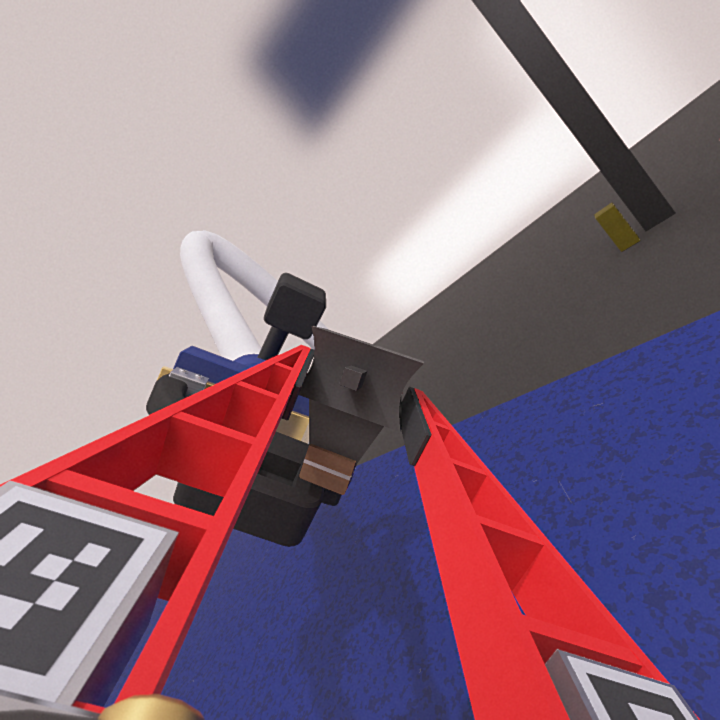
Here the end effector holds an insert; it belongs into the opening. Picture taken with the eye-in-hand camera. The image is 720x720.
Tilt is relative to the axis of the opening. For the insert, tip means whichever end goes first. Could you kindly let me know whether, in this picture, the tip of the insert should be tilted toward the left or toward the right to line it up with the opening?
The tip should be tilted toward the left.
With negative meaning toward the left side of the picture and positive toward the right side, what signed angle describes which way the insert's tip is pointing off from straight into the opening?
+7°
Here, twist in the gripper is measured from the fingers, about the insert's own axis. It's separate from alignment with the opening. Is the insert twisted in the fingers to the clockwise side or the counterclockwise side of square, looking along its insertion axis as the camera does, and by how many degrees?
the clockwise side, 15 degrees
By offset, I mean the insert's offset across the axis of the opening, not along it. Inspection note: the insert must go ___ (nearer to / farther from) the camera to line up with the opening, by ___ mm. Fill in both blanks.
Farther from, 2 mm
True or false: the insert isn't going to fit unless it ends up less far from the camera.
False
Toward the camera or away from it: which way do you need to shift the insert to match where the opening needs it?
Away
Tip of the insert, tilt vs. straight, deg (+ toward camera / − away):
14°
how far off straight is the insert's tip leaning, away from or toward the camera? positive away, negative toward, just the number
-14°
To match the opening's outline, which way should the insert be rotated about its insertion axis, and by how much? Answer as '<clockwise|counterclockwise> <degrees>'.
counterclockwise 14
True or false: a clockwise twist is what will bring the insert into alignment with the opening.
False
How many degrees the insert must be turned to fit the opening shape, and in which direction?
14° counterclockwise
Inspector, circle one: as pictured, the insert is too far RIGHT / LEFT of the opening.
Right
